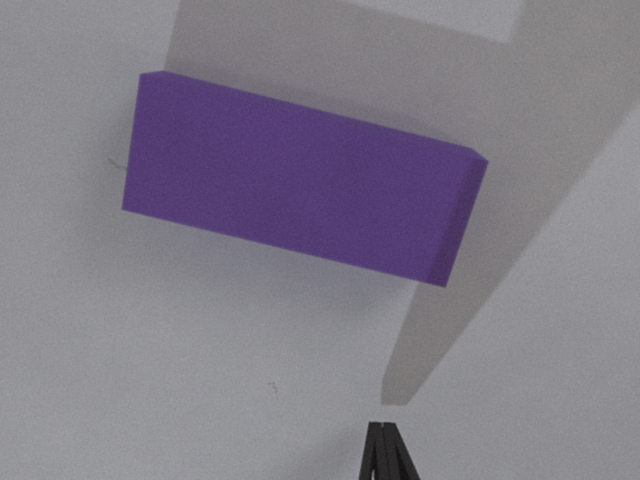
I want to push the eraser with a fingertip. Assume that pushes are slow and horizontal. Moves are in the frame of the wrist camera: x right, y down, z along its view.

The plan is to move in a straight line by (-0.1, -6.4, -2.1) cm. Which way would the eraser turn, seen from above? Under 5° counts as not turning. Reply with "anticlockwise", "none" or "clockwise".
anticlockwise

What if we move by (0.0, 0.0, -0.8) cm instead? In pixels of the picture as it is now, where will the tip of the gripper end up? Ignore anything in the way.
(385, 448)
